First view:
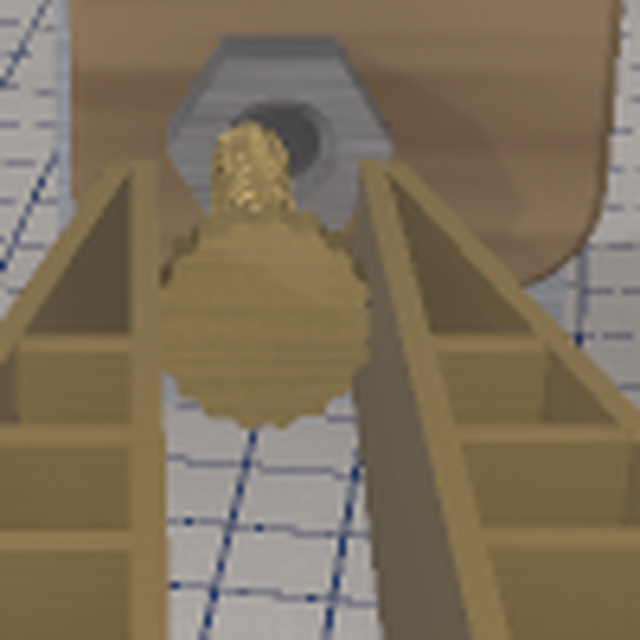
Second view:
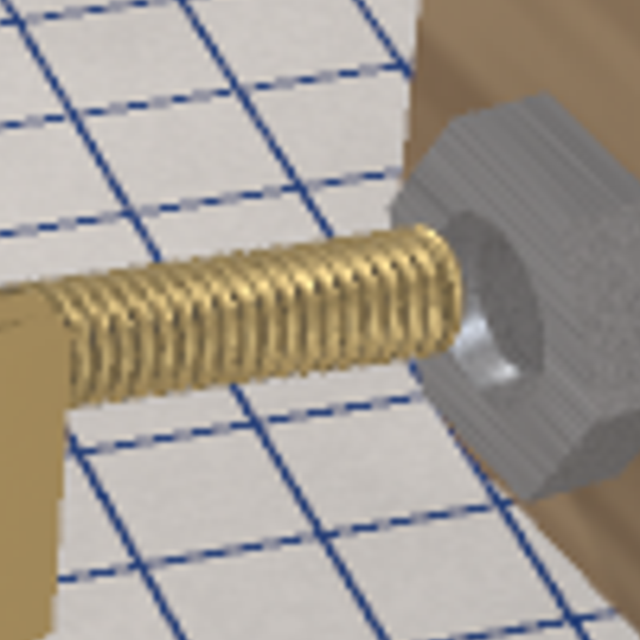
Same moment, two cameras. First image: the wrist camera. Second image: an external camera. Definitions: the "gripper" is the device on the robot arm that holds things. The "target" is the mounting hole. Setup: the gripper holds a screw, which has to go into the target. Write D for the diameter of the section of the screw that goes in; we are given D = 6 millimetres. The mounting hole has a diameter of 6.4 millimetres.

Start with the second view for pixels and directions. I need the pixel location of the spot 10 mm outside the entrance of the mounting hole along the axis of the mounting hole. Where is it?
(294, 367)
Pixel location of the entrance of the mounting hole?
(489, 311)
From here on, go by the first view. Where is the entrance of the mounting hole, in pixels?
(280, 152)
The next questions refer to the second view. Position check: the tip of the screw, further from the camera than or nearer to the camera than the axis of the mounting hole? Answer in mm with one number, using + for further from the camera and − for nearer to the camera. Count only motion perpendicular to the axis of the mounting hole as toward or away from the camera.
+1.9
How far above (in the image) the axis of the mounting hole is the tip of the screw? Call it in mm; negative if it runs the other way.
+1.6
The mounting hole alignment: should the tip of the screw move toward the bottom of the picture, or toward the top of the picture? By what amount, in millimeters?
Down, 1.6 mm
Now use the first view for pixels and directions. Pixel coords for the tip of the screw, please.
(249, 160)
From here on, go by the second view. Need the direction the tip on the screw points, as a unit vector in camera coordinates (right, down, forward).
[0.90, -0.13, 0.42]
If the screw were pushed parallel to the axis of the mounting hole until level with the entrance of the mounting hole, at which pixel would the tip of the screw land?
(459, 282)
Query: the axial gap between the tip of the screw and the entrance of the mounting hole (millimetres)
1.5 mm
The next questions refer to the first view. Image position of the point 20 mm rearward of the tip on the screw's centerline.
(256, 246)
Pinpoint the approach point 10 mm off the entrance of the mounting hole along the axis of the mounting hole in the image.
(287, 209)
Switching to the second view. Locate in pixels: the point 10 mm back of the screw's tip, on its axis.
(238, 318)
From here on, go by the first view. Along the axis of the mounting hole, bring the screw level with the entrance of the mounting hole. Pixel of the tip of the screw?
(248, 152)
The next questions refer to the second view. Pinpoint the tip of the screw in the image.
(431, 290)
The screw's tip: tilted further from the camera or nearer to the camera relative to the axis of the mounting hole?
Further
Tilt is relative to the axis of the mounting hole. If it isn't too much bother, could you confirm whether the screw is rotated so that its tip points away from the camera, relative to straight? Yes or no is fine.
Yes
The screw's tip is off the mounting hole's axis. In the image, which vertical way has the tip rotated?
Down
